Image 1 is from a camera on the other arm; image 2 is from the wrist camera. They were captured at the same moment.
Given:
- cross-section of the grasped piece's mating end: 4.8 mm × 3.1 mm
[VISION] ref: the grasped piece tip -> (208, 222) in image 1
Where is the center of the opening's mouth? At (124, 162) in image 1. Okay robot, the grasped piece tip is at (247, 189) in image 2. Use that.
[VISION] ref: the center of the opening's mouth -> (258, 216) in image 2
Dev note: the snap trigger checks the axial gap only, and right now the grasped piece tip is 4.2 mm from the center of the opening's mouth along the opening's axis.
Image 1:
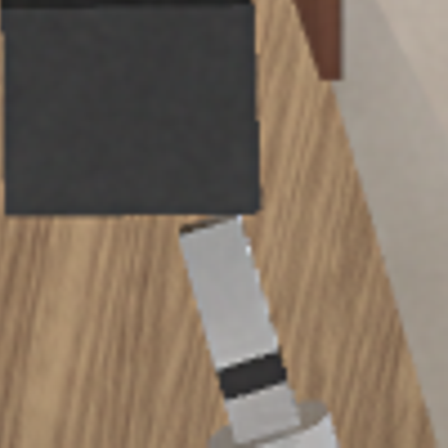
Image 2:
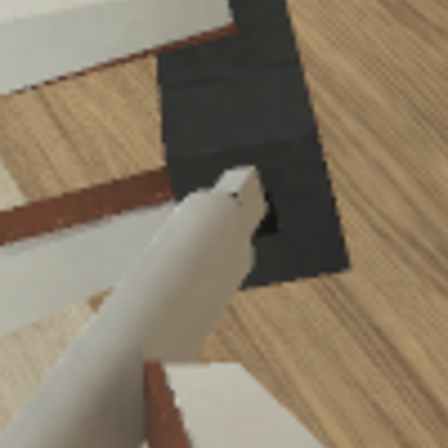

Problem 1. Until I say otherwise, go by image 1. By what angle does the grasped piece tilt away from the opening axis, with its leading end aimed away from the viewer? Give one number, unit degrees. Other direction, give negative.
14
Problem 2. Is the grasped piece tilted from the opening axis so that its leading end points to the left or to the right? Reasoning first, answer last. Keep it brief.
Leading end at (208, 222)
10 mm back along its center line: (252, 376)
If it were straight, that would be at (212, 366)
The difference has a component of 38.7 px to the right
At about 13.62 px/mm, that's 38.7 / 13.62 = 2.8 mm
Its rear end leans asin(2.8 / 10) = 16° that way, so its leading end points to the left
=> left
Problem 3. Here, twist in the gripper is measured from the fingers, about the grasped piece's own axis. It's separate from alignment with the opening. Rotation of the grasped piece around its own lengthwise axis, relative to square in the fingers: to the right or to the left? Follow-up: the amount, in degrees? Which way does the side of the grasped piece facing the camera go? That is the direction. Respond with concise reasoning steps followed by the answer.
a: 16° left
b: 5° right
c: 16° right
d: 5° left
Across its leading end, its midline runs from (178, 231) to (238, 212)
Square in the fingers, that would run from (179, 233) to (237, 210)
So it's rolled about 16° to the left
=> a
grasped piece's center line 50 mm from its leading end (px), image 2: (101, 401)
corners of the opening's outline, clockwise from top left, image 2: (237, 199), (269, 192), (280, 233), (248, 239)
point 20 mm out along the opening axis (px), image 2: (278, 331)
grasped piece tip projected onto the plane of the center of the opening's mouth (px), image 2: (244, 168)
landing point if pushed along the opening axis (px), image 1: (206, 162)
